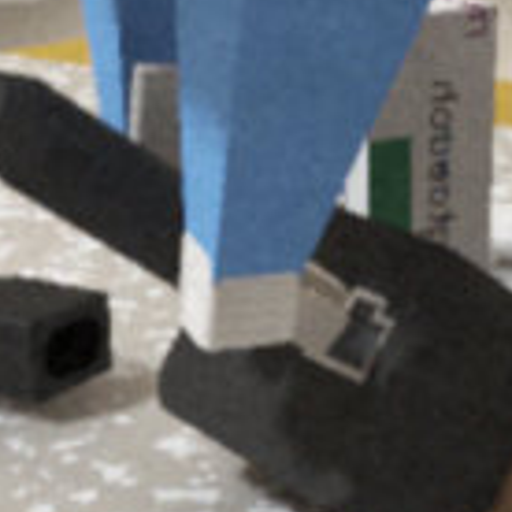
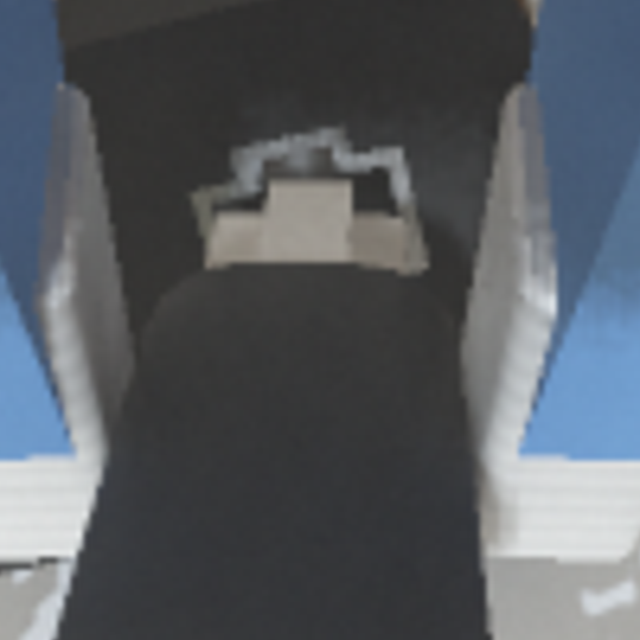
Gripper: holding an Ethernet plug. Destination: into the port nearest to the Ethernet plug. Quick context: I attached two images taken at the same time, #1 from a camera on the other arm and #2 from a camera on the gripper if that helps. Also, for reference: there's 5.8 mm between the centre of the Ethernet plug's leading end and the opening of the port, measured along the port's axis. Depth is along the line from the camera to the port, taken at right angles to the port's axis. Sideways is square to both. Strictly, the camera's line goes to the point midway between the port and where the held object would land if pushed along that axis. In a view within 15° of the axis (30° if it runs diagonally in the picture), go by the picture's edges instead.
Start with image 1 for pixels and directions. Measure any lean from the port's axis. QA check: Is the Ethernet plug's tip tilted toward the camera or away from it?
The tip is tilted 1.7° toward the camera.
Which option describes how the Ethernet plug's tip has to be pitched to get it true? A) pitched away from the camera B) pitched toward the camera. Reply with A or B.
A
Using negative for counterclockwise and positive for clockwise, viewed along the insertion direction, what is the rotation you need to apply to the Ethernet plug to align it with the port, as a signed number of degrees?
-13.7°
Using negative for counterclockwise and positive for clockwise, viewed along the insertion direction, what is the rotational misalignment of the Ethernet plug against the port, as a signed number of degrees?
+13.7°
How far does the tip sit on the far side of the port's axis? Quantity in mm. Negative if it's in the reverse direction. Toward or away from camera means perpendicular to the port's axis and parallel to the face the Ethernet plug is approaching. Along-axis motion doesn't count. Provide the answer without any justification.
0.0
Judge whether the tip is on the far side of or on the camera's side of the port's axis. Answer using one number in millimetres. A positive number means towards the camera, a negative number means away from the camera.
0.0
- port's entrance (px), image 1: (347, 337)
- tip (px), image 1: (318, 319)
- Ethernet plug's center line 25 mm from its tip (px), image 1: (179, 231)
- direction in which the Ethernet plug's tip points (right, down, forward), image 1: [0.69, 0.42, 0.59]
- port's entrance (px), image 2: (310, 229)
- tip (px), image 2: (311, 260)
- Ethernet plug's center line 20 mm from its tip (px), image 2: (298, 394)
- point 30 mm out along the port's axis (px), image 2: (311, 436)
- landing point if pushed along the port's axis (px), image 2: (310, 229)
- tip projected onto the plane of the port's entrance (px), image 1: (347, 337)
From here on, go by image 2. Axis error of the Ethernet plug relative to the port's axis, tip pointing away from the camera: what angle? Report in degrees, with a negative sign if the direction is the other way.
0.9
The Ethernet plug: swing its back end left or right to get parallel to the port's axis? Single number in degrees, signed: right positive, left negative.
1.9
